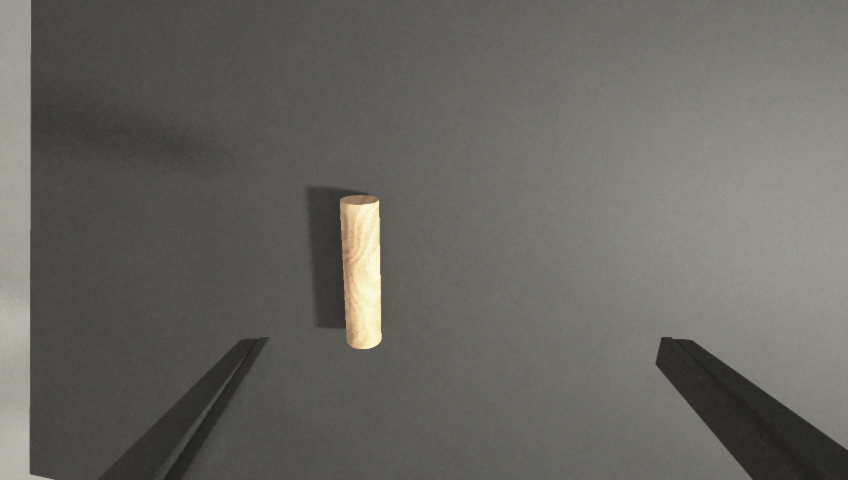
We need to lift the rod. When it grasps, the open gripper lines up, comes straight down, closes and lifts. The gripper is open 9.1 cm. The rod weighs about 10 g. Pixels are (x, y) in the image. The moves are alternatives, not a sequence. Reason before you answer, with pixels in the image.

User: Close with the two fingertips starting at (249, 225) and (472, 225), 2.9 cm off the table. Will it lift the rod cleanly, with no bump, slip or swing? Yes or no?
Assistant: Way in: clear.
Between the pads: nothing. They close 1.1 cm short of it.
Answer: No

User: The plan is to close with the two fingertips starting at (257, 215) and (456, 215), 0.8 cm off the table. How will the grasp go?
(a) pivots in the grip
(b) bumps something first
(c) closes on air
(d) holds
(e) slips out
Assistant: Way in: clear.
The fingers overlap it by 0.9 cm from their tips.
Width at the pads: 1.7 cm
Once gripped, the pads press on it head-on.
Weight: about 10 g
Center of mass: (361, 273), 2.9 cm horizontally from the middle of where it's gripped
The pads can hold that.
Answer: d

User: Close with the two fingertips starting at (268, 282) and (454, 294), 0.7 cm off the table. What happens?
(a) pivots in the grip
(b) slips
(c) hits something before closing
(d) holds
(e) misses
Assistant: Way in: clear.
The fingers overlap it by 1.0 cm from their tips.
Width at the pads: 1.7 cm
Once gripped, the pads press on it head-on.
Weight: about 10 g
Center of mass: (361, 273), 0.9 cm horizontally from the middle of where it's gripped
The pads can hold that.
Answer: d

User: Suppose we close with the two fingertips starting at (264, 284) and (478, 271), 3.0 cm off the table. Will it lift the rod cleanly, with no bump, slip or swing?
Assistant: Way in: clear.
Between the pads: nothing. They close 1.2 cm short of it.
Answer: No.

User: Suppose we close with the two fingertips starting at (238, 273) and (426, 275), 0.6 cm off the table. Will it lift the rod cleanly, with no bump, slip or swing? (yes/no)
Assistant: Way in: clear.
The fingers overlap it by 1.1 cm from their tips.
Width at the pads: 1.6 cm
Once gripped, the pads press on it head-on.
Weight: about 10 g
Center of mass: (361, 273), 0.2 cm horizontally from the middle of where it's gripped
The pads can hold that.
Answer: yes

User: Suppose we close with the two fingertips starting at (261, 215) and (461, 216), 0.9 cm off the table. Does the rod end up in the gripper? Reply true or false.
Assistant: Way in: clear.
The fingers overlap it by 0.8 cm from their tips.
Width at the pads: 1.6 cm
Once gripped, the pads press on it about 5° from head-on.
Weight: about 10 g
Center of mass: (361, 273), 2.9 cm horizontally from the middle of where it's gripped
The pads can hold that.
Answer: true
